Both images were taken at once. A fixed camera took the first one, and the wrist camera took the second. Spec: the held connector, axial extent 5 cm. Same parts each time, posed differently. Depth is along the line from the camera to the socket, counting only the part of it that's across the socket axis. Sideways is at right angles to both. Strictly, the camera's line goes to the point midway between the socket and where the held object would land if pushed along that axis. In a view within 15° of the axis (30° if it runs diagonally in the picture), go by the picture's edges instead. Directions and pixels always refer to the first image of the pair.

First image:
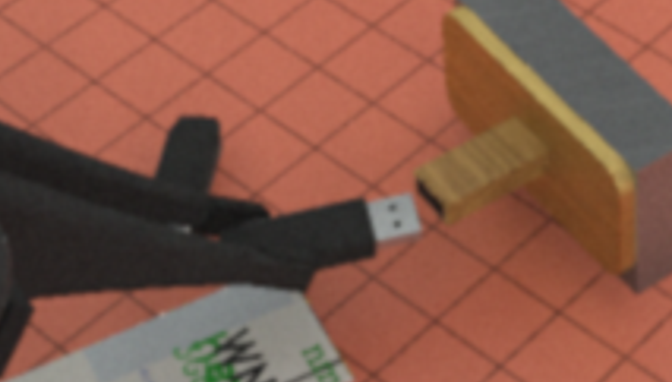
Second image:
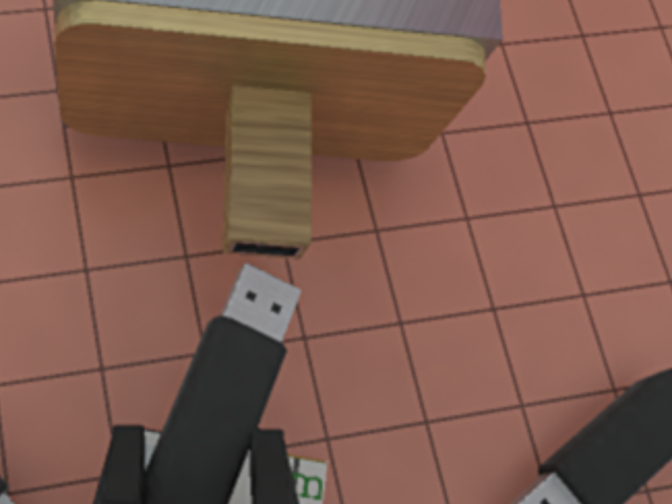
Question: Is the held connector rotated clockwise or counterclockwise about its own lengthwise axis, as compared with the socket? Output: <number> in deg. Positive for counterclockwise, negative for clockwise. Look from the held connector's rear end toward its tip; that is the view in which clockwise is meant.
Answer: -8
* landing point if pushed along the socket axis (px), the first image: (433, 207)
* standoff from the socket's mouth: 5 mm

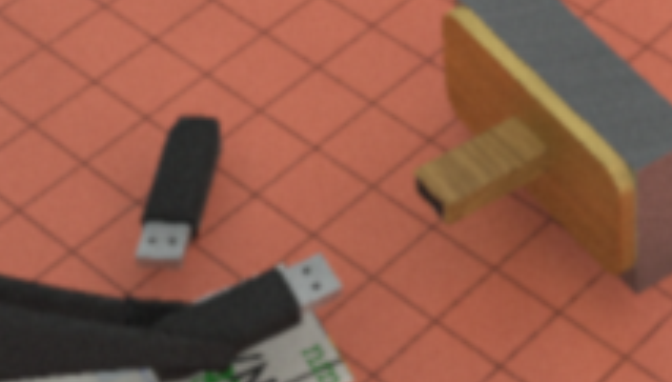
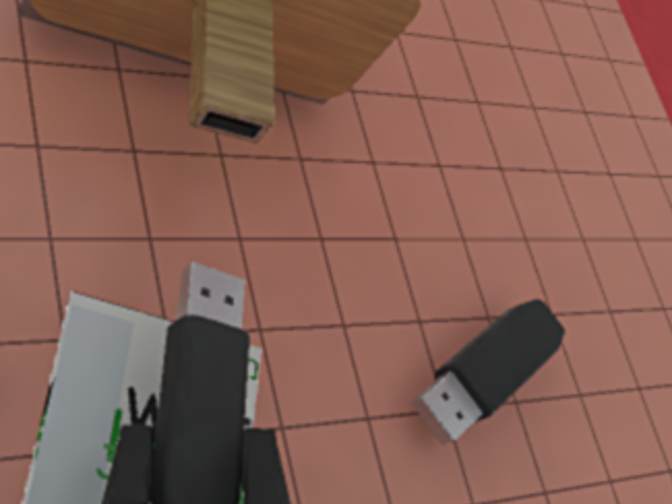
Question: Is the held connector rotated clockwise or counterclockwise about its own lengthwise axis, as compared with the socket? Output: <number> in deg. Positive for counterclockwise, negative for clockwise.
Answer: -7
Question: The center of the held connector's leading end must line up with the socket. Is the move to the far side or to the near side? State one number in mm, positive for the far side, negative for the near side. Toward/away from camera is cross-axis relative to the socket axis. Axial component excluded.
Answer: -6
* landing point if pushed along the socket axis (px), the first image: (431, 219)
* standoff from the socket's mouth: 30 mm

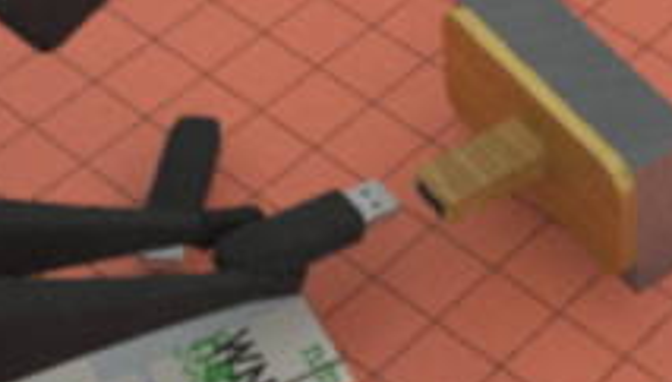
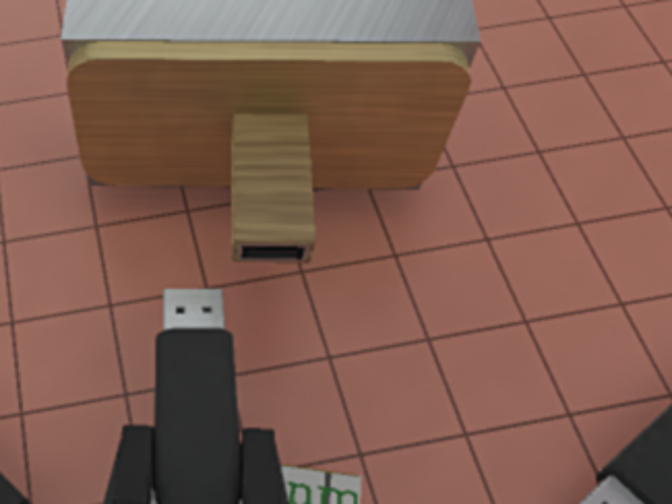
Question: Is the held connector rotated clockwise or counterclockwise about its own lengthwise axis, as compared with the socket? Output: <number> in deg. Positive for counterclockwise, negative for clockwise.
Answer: 0
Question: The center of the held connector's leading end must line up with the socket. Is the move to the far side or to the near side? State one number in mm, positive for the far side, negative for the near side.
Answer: -18
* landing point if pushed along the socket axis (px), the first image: (400, 191)
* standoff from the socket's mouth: 4 mm

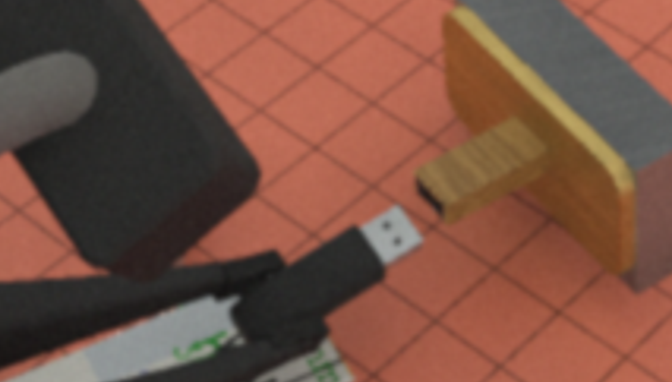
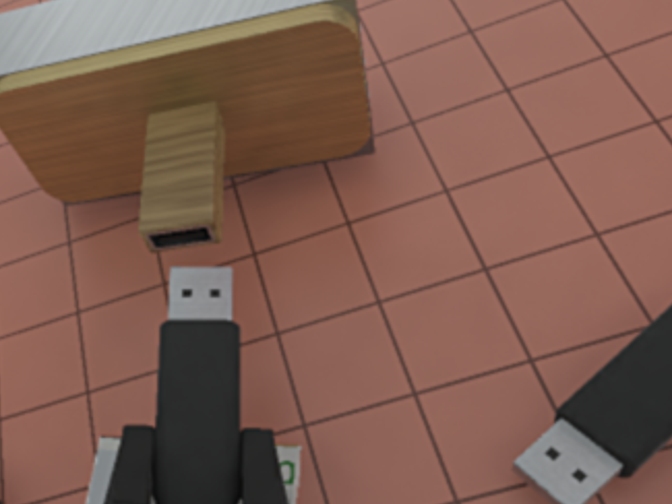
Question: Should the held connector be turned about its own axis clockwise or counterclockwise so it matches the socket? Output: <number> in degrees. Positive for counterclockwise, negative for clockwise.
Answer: 15
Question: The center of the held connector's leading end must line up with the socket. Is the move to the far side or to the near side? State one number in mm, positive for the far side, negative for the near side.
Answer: 3
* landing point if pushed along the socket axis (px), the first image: (440, 209)
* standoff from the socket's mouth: 9 mm

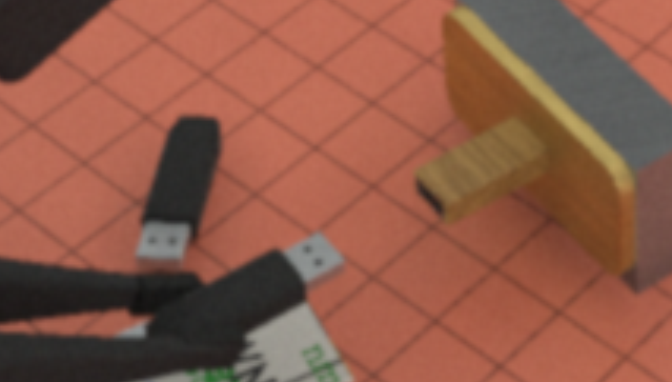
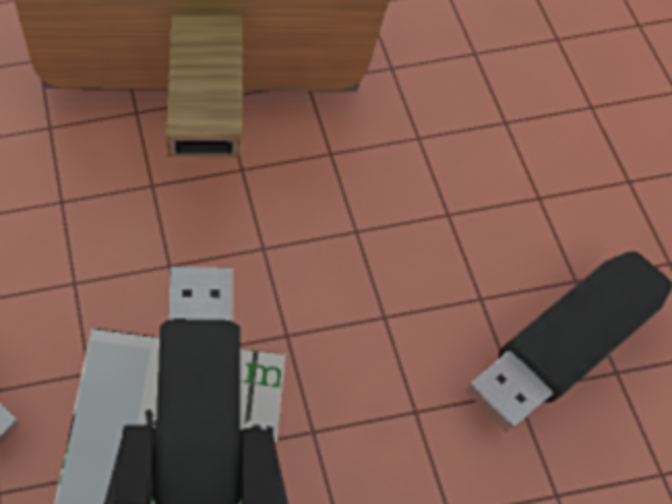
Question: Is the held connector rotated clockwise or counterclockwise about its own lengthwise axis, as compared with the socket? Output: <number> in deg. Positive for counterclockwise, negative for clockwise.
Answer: 0
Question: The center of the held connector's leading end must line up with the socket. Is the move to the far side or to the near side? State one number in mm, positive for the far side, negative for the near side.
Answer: 0
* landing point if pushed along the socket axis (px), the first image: (430, 198)
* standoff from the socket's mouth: 29 mm

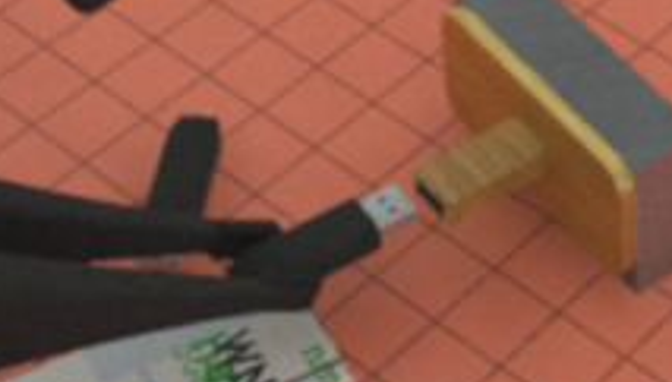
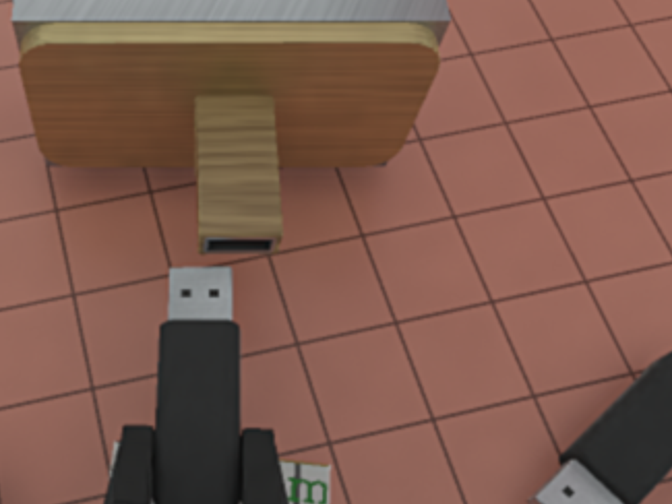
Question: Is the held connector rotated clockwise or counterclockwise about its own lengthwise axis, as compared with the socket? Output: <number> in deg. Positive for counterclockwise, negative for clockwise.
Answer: 6
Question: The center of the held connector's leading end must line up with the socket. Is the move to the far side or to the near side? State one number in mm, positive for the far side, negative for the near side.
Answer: -9
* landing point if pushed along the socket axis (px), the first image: (416, 196)
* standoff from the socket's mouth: 3 mm
